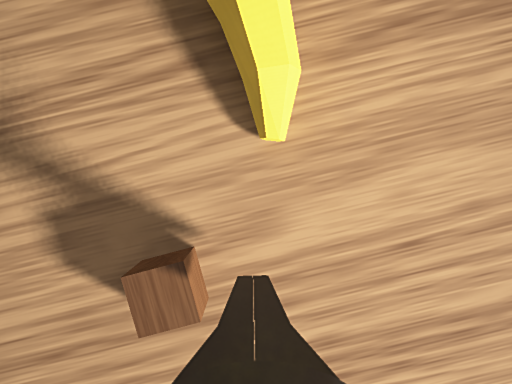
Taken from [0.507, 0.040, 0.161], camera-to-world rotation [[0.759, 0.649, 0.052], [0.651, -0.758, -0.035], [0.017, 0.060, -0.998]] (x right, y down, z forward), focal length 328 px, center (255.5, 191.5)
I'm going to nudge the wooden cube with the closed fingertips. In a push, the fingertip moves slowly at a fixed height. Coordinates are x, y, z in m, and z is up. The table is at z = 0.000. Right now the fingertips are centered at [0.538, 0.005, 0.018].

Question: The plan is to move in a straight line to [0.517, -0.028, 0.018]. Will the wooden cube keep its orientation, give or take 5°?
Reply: No.
